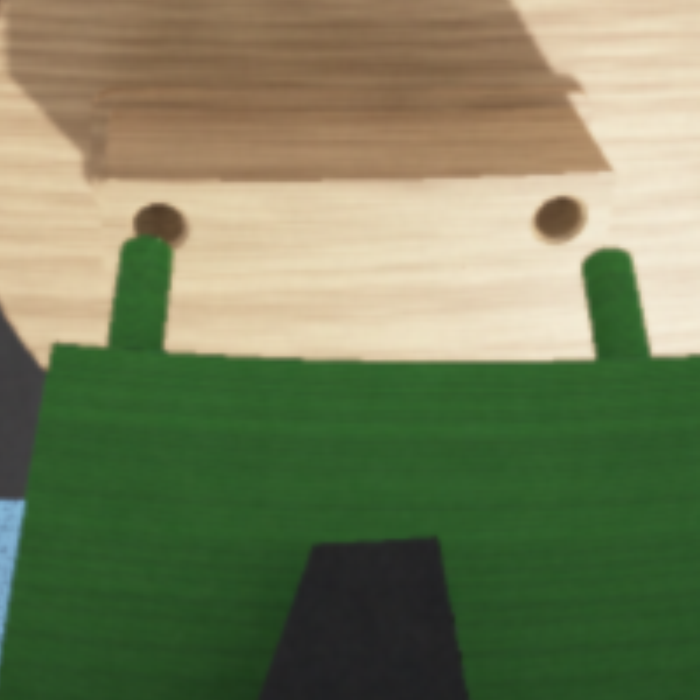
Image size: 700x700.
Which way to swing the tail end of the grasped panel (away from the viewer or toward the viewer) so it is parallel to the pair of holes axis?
toward
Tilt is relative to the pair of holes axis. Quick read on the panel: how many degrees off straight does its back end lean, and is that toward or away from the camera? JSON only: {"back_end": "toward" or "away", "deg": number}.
{"back_end": "away", "deg": 17}
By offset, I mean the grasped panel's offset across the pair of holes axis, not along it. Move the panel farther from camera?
Yes
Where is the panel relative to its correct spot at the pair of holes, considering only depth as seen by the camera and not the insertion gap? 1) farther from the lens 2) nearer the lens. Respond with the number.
2
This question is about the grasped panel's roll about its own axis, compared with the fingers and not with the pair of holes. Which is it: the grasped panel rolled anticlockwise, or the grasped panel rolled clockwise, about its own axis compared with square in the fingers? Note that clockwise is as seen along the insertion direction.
clockwise
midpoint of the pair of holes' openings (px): [363, 227]
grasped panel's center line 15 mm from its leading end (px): [384, 392]
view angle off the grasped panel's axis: 53°
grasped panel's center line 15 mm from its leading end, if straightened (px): [405, 355]
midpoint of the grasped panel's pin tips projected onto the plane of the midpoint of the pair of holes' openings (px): [358, 176]
